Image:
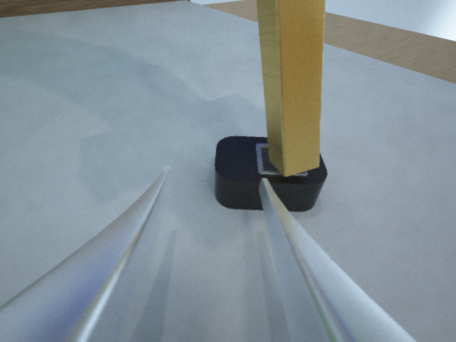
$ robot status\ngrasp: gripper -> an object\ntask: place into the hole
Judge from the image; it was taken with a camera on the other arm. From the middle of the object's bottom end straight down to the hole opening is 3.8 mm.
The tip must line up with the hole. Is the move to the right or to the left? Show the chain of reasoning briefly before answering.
Tip at x=293, y=163, hole at x=280, y=157
Gap along the axis ≈ 3.8 mm
Pushed straight in, it lands at x=291, y=168
Its miss has a component of 13.6 px to the right
Scale that way ≈ 1.82 px/mm
Offset = 13.6 / 1.82 = 7.5 mm
Answer: Left
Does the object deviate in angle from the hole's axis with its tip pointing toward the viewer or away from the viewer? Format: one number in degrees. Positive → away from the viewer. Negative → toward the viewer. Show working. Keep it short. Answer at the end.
If it were straight, the object would be seen about 51° from end-on
It's seen about 59° from end-on
Its rear end leans 59 - 51 = 8° away from the viewer, so its tip points toward the viewer
Answer: -8
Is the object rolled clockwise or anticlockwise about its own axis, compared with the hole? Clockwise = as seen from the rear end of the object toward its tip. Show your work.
Across its tip, its midline runs from x=276, y=167 to x=309, y=158
Matched to the hole, that would run from x=274, y=165 to x=312, y=160
So it's rolled about 17° anticlockwise
Answer: Anticlockwise
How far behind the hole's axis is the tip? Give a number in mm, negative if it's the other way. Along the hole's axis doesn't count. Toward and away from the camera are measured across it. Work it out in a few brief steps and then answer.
Tip at x=293, y=163, hole at x=280, y=157
Gap along the axis ≈ 3.8 mm
Pushed straight in, it lands at x=291, y=168
Its miss has a component of 7.3 px toward the viewer
Scale that way ≈ 1.13 px/mm
Offset = 7.3 / 1.13 = 6.5 mm
Answer: -6.5
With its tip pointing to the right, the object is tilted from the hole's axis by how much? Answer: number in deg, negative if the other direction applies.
14
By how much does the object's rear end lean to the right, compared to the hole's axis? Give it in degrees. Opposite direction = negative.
-14
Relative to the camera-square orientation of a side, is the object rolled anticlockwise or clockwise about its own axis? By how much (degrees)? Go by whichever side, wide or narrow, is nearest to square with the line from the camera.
Anticlockwise, 27°
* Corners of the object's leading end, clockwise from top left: x=268, y=159, x=300, y=151, x=320, y=166, x=284, y=177
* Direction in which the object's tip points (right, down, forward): [0.16, 0.85, 0.50]
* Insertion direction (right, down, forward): [-0.03, 0.73, 0.68]
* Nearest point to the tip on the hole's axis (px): x=281, y=152
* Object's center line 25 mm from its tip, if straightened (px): x=304, y=123
